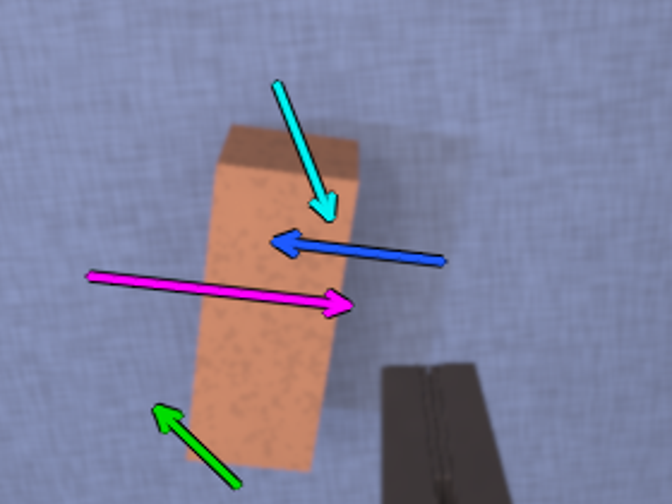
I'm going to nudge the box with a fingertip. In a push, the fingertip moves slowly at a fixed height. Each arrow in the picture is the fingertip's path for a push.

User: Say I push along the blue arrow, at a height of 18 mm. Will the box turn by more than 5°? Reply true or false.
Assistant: true
